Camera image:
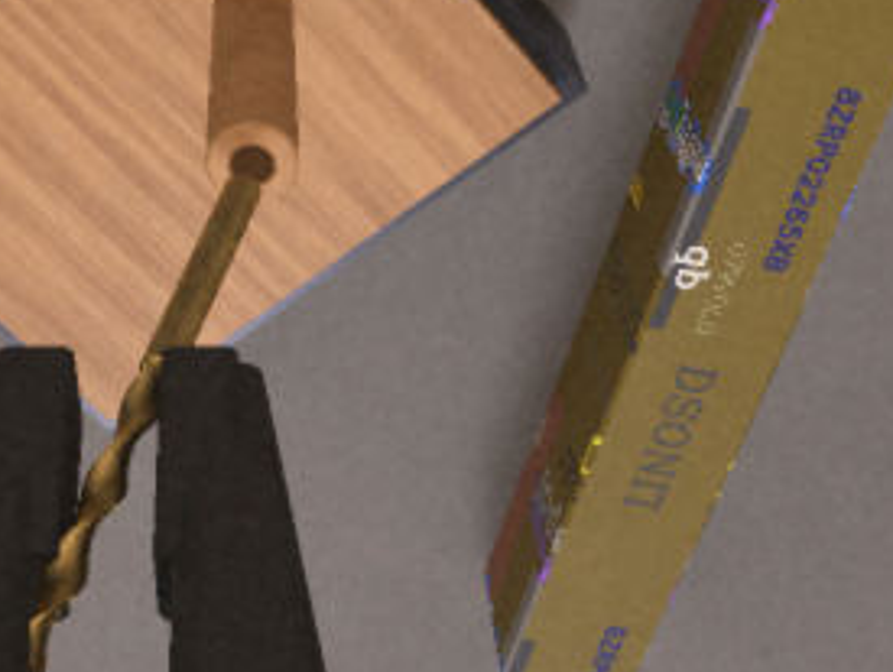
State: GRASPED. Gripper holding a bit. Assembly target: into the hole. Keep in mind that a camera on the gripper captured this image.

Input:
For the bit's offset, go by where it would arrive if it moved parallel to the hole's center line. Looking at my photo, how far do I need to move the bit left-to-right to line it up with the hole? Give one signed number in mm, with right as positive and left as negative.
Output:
+0.6 mm
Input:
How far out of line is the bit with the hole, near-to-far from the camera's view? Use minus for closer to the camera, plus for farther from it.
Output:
+0.8 mm
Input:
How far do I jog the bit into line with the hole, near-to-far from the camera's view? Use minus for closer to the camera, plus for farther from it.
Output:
-0.8 mm
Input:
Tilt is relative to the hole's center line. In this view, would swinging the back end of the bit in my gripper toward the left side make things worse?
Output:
Yes
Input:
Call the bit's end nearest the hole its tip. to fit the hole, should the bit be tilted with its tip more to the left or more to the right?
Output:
left
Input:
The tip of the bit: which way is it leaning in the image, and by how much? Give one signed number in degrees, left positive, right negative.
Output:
-17°
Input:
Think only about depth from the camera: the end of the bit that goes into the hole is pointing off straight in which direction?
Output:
Toward the camera
